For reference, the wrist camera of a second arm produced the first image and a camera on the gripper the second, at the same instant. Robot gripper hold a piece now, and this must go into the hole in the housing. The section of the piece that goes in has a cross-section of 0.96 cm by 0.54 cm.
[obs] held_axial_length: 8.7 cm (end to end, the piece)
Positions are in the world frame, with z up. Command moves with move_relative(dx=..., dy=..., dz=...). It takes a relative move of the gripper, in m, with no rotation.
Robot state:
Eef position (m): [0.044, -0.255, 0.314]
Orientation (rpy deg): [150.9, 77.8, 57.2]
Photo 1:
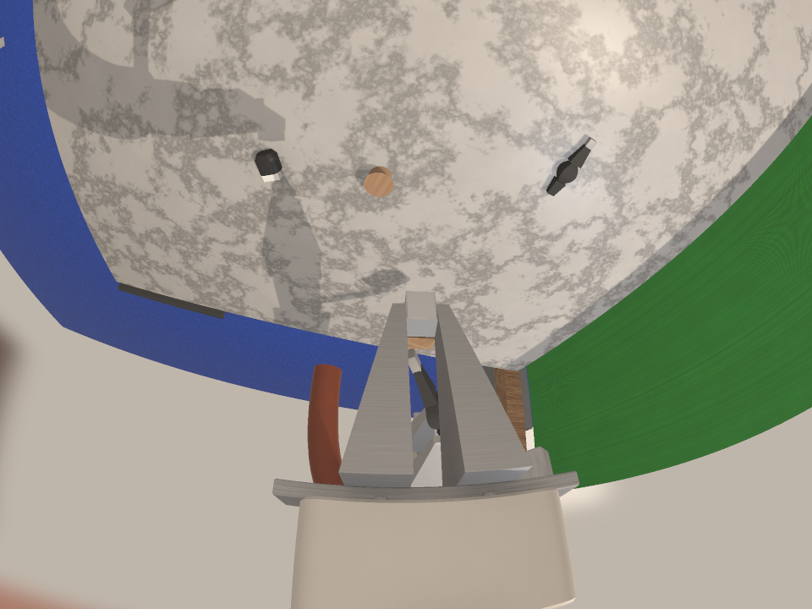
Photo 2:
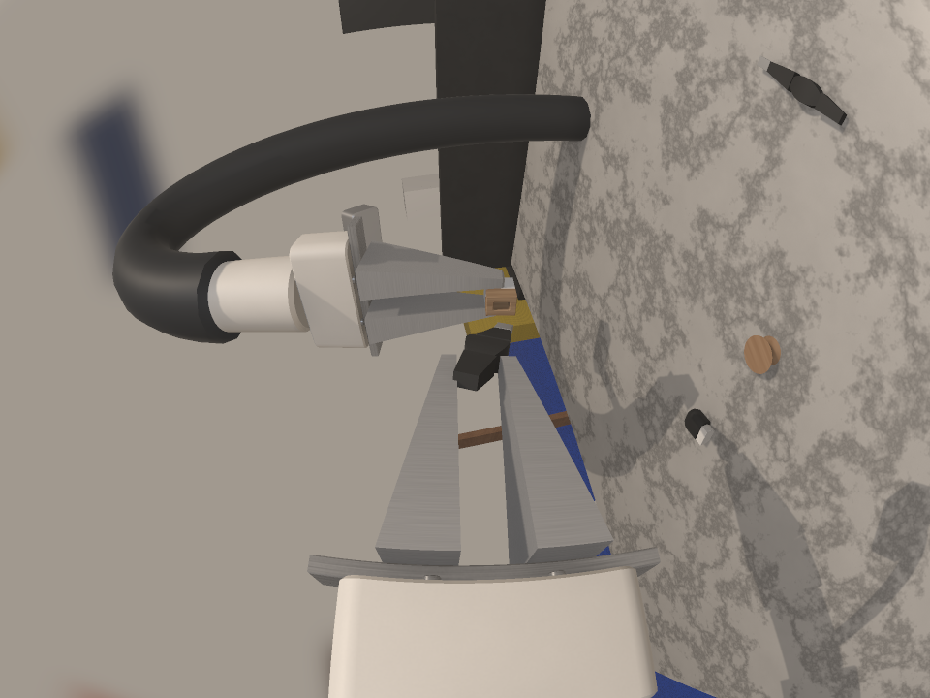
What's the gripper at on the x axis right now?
0.044 m
